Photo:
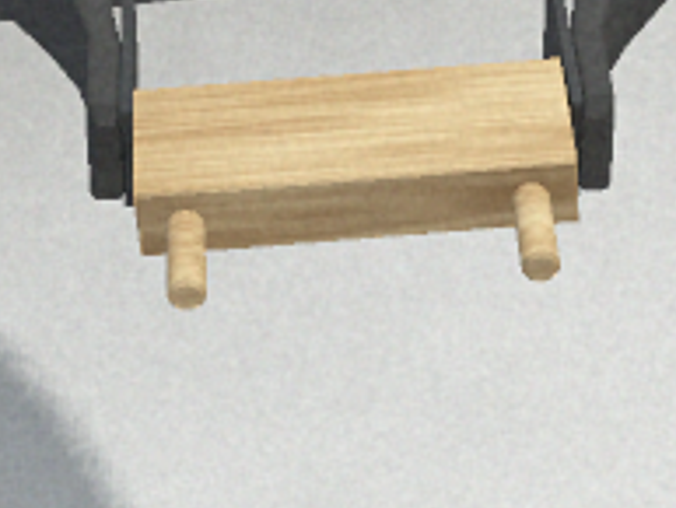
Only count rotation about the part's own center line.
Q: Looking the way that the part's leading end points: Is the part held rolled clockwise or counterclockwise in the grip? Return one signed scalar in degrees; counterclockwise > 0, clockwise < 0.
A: -4

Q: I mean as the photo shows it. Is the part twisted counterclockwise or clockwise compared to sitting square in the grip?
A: counterclockwise

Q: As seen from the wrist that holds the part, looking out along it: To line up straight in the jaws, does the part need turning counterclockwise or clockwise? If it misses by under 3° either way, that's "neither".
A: counterclockwise

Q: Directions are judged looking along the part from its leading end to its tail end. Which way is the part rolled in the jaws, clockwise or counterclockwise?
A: counterclockwise
